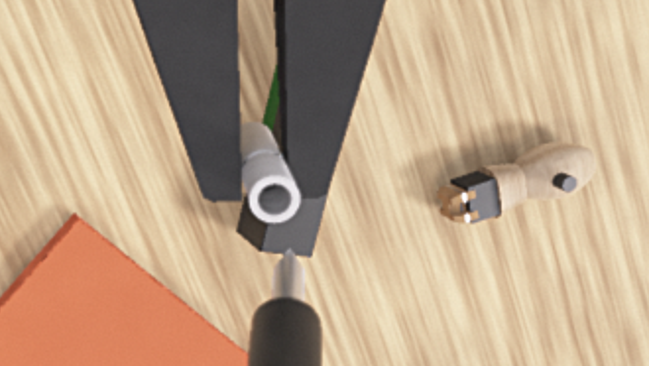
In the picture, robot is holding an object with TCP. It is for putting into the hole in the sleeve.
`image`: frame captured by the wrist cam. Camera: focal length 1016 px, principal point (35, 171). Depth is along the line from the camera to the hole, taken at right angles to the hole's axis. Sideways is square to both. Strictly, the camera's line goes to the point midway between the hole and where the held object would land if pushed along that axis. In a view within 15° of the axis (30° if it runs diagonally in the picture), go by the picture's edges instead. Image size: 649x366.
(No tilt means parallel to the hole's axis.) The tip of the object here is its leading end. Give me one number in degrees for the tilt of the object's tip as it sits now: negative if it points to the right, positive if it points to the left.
-10°
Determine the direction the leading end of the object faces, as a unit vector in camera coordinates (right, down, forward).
[0.24, -0.40, 0.89]
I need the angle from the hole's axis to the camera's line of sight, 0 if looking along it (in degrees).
19 deg
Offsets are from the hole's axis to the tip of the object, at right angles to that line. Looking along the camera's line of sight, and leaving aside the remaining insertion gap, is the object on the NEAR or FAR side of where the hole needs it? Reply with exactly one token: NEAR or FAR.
FAR
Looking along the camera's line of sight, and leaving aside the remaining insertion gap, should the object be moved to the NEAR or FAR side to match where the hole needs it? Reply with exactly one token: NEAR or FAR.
NEAR
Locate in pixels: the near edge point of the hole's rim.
(268, 184)
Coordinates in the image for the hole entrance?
(274, 199)
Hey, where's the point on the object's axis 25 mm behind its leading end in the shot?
(285, 340)
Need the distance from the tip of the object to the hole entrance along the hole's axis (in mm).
20 mm
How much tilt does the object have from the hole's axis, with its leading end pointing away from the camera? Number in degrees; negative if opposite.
-3
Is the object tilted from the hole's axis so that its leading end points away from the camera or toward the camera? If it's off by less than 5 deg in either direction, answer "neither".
neither
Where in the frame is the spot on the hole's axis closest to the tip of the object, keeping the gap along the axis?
(290, 241)
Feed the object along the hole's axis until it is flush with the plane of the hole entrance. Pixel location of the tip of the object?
(273, 208)
